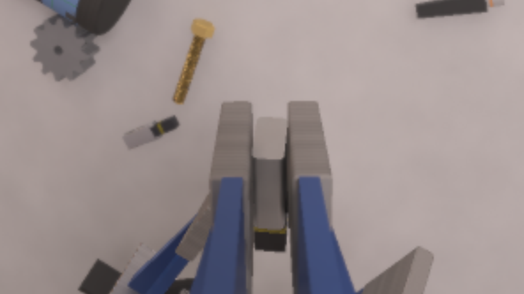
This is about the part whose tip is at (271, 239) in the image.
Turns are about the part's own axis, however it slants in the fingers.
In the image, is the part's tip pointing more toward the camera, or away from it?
Away
